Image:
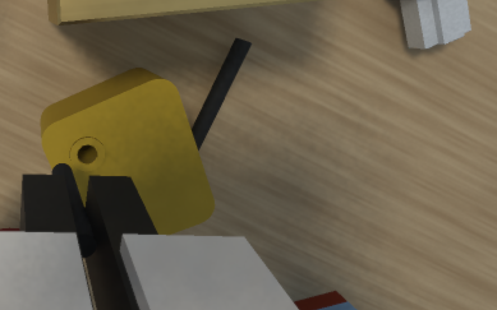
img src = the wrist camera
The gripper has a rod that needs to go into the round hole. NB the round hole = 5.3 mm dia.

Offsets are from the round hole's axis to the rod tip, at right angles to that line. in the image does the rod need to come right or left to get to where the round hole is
right
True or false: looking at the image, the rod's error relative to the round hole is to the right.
False
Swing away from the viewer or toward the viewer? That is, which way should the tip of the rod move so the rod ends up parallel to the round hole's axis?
Away
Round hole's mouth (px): (87, 154)
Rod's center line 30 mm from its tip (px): (78, 230)
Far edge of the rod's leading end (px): (64, 181)
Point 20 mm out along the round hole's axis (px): (96, 177)
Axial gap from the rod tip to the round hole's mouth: 15 mm
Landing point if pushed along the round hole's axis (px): (59, 156)
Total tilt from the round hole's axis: 5°
